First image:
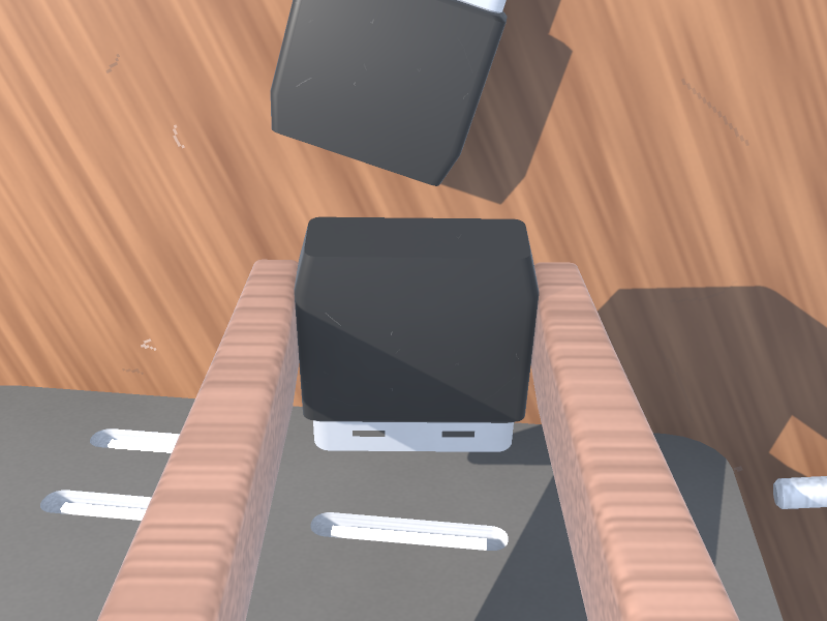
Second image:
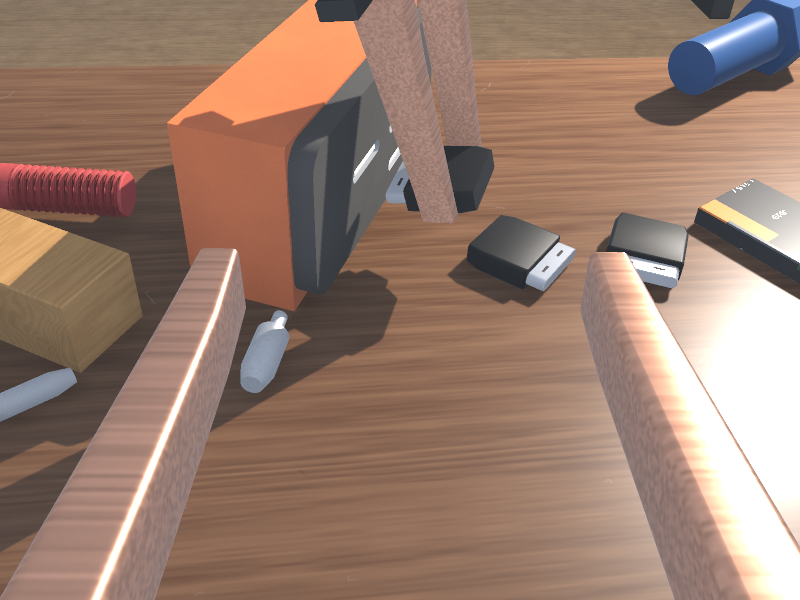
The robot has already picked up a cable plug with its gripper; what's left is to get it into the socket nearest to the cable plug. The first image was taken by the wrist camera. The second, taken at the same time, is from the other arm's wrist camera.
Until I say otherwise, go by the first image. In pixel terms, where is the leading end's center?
(413, 439)

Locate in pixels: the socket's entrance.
(408, 531)

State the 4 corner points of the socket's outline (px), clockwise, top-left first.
(315, 511), (508, 527), (507, 552), (307, 535)

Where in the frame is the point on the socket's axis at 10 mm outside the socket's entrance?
(410, 476)

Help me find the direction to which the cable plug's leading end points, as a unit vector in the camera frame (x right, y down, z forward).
[-0.02, 0.80, 0.60]

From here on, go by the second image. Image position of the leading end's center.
(398, 177)

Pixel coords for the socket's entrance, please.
(366, 160)

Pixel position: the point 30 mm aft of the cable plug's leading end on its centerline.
(468, 178)

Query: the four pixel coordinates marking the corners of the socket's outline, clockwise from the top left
(379, 136), (379, 149), (353, 186), (353, 172)

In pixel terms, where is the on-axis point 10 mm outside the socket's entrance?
(390, 165)

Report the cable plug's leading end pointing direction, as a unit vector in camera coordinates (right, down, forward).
[-0.93, -0.07, 0.36]

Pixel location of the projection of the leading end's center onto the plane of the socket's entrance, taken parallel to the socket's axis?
(366, 170)

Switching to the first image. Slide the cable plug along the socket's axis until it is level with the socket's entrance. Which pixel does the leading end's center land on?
(411, 512)

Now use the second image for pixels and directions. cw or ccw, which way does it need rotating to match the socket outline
cw

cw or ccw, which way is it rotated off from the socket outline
ccw

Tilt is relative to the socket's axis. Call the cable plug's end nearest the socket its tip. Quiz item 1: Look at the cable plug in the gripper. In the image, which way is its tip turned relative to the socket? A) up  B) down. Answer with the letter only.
B

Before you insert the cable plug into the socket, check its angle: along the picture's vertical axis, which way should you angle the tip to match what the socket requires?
Up

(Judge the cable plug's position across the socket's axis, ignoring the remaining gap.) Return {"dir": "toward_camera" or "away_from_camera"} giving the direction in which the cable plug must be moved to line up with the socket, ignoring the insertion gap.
{"dir": "toward_camera"}

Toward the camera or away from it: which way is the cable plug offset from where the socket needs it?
Away

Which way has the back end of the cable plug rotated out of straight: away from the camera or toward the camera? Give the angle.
Toward the camera, 8°

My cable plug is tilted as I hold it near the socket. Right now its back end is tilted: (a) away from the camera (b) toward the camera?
b

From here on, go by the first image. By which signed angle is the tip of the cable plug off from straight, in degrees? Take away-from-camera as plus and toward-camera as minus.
+13°

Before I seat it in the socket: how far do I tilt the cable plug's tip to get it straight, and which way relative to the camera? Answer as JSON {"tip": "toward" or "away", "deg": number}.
{"tip": "toward", "deg": 13}
